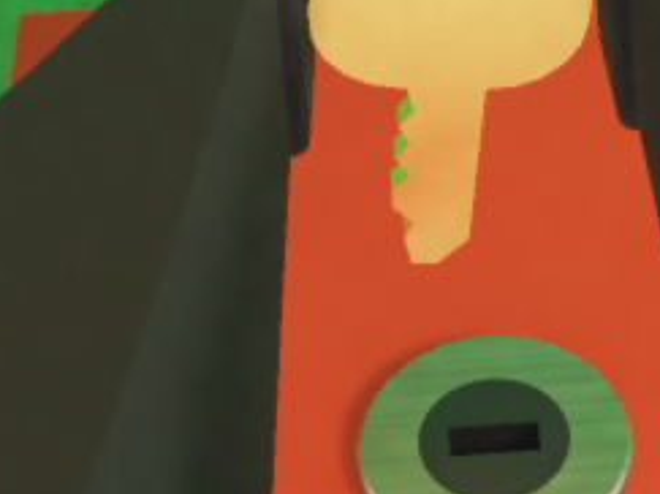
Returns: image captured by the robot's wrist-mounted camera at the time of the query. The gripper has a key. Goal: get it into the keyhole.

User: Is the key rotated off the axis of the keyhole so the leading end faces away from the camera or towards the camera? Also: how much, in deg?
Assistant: 1° away
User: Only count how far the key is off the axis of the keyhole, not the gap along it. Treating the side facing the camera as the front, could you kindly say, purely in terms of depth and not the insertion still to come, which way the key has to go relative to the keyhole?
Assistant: Toward the front
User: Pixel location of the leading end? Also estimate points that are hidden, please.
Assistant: x=423, y=252
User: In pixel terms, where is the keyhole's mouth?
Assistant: x=494, y=439
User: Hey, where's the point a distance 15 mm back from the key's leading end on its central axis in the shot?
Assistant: x=436, y=124
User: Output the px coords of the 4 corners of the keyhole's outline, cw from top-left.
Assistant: x=448, y=428, x=538, y=421, x=540, y=450, x=449, y=457
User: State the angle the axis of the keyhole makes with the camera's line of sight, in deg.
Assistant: 38
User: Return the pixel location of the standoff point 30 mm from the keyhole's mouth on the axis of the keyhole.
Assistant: x=474, y=188
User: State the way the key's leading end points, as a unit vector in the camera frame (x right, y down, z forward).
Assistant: [-0.07, 0.78, 0.62]
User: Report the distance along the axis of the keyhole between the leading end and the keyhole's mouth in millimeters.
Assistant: 16.1 mm
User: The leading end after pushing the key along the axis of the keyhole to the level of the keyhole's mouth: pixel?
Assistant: x=436, y=381
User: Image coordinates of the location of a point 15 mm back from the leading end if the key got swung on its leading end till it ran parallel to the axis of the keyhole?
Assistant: x=411, y=122
